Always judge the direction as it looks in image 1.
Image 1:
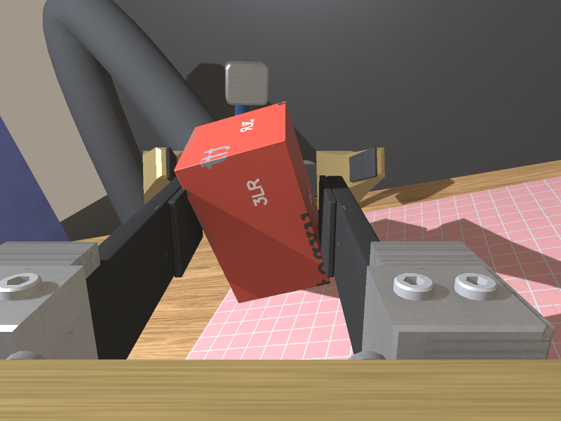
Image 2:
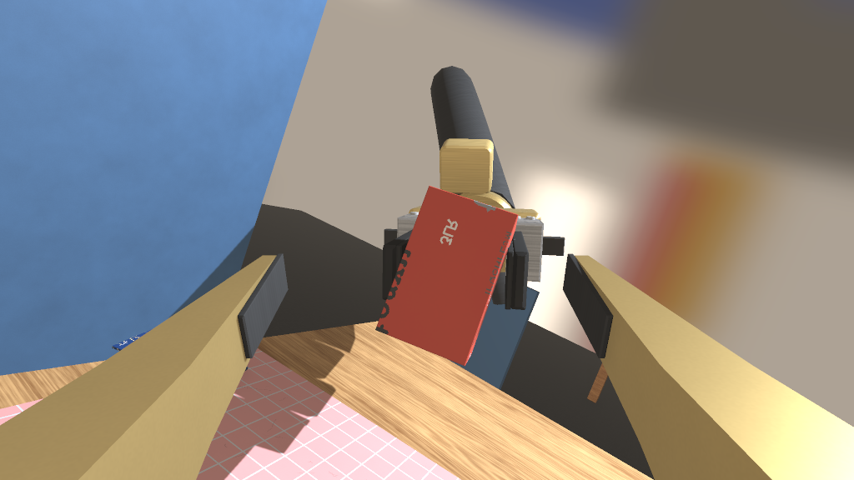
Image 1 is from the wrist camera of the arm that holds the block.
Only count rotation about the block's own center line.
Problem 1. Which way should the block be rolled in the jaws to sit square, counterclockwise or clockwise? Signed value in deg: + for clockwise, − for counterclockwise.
16

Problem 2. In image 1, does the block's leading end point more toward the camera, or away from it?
Away

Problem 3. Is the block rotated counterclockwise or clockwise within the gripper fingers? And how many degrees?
16° counterclockwise
